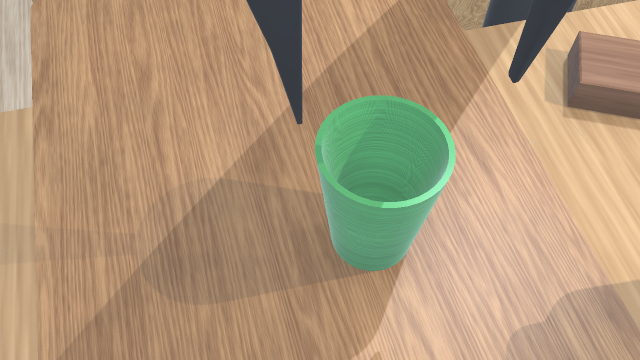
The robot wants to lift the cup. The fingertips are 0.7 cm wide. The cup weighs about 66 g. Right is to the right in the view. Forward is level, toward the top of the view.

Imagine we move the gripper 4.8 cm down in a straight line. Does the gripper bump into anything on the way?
No.
